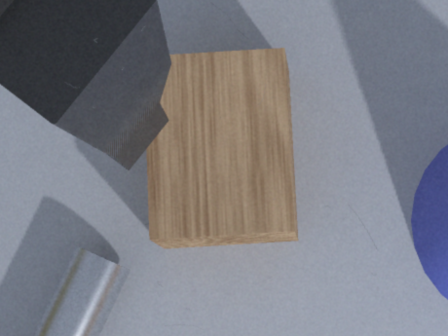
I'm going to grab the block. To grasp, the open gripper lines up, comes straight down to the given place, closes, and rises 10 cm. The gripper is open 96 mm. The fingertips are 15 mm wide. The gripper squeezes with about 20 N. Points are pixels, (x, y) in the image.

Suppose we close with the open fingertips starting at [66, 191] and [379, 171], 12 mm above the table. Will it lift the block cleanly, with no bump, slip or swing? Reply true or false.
true
